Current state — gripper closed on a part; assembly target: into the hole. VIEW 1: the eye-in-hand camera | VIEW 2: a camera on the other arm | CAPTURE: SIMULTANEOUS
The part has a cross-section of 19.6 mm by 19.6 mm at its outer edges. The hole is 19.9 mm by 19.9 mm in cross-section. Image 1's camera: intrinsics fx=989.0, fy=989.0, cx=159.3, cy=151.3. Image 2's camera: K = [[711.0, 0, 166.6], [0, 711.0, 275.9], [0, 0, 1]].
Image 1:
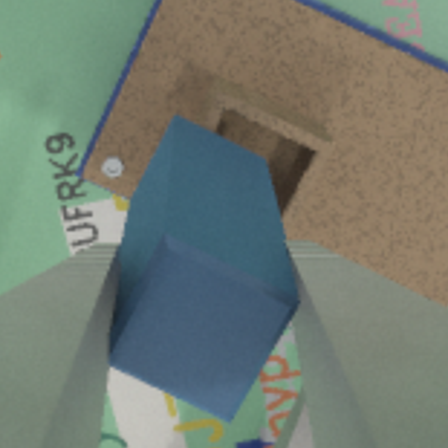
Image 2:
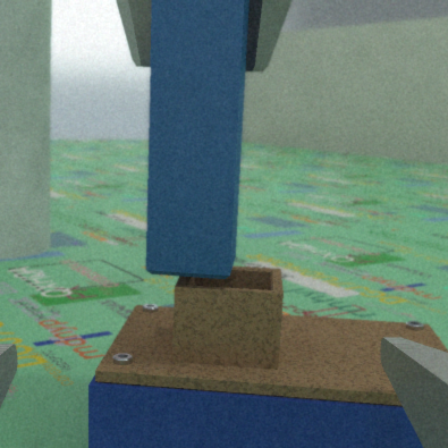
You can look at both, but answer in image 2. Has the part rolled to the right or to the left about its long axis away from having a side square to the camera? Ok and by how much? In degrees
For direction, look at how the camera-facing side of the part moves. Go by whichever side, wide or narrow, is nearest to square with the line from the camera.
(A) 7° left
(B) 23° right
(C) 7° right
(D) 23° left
A
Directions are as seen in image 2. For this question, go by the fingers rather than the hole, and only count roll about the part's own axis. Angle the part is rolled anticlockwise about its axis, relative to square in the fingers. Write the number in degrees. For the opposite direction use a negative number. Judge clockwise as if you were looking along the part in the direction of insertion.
-28
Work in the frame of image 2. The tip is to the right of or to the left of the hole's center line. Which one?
Left
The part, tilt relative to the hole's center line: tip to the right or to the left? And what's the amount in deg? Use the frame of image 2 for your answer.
0°
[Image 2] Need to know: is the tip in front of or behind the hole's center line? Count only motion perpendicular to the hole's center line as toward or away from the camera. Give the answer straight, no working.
In front
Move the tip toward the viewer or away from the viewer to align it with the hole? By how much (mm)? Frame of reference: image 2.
Away, 3.7 mm
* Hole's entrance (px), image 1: [248, 174]
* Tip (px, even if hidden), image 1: [197, 177]
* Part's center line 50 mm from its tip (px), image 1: [197, 271]
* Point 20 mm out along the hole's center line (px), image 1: [254, 204]
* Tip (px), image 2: [192, 268]
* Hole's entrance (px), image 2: [230, 277]
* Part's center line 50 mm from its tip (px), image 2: [200, 54]
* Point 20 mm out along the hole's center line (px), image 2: [235, 197]
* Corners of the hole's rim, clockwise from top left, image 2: [194, 265], [270, 270], [271, 289], [187, 284]
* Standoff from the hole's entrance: 2.7 mm
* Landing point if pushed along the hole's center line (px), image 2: [192, 278]
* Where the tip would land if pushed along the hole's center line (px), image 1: [197, 173]
